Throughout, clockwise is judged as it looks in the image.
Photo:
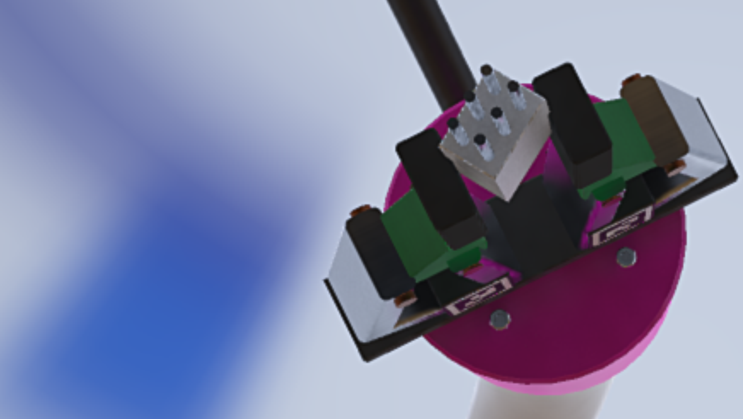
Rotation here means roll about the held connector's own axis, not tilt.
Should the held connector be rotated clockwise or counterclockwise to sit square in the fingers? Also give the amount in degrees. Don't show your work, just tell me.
clockwise, 32 degrees
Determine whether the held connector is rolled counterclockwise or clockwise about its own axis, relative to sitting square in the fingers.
counterclockwise
